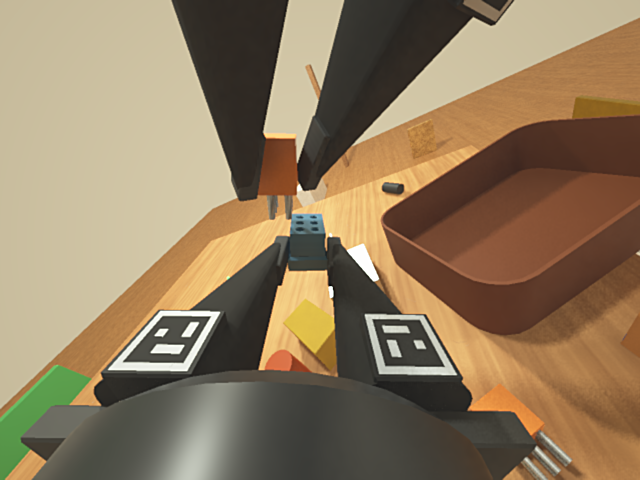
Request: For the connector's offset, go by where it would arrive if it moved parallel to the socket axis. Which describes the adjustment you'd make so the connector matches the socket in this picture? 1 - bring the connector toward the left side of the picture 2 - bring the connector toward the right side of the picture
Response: 2
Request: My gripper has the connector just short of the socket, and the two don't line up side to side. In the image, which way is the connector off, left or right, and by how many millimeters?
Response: Left, 13.5 mm
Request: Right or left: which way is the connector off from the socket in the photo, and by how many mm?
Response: Left, 13.5 mm
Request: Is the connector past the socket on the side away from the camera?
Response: No
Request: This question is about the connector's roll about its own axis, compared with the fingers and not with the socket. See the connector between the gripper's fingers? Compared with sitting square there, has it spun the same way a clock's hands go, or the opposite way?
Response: It has spun the same way as a clock's hands, by 28°.
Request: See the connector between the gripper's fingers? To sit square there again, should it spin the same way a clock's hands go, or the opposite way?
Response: It should spin the opposite way to a clock's hands, by 28°.
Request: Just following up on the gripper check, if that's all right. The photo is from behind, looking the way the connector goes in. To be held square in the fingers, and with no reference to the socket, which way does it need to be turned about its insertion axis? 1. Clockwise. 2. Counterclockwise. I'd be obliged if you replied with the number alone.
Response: 2
